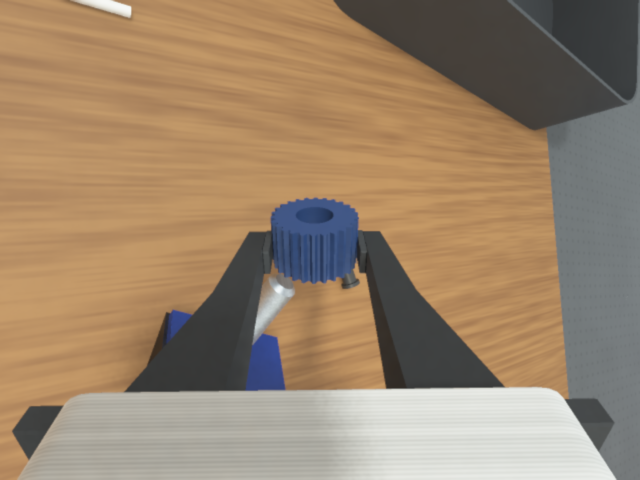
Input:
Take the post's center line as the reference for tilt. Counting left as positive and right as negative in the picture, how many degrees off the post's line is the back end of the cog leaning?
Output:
33°
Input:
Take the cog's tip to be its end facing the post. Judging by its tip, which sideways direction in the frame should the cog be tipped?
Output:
Left
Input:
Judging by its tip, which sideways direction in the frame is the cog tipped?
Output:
Right
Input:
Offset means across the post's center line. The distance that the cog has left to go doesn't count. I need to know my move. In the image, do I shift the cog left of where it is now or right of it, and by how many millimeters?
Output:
Left of it, 4 mm
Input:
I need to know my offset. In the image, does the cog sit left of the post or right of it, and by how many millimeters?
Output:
Right of it, 4 mm
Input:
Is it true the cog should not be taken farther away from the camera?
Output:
No
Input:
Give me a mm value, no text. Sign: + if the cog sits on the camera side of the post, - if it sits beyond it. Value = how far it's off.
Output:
2
